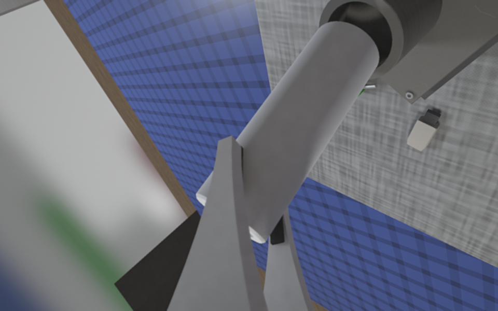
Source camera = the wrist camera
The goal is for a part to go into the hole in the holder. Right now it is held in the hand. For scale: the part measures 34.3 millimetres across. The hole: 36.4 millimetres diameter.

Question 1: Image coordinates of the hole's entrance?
[357, 38]
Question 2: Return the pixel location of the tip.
[345, 50]
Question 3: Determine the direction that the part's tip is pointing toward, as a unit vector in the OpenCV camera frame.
[0.56, -0.78, 0.29]
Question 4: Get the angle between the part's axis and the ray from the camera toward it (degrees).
50°
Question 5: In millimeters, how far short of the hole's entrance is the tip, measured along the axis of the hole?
10.3 mm
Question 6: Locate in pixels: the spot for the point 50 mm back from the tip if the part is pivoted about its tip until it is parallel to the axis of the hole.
[282, 102]
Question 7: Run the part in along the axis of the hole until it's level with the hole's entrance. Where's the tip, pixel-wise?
[356, 41]
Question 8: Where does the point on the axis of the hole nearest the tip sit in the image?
[346, 47]
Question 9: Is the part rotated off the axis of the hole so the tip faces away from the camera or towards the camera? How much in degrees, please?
towards, 9°
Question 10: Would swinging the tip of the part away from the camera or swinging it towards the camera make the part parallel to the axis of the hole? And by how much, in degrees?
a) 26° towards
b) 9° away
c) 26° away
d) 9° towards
b
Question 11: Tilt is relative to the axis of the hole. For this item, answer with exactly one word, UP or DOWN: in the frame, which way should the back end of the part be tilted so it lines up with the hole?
UP
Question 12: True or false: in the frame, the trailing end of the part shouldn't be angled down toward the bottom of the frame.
True
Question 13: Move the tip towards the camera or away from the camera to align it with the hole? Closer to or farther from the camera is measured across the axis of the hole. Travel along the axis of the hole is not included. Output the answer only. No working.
towards
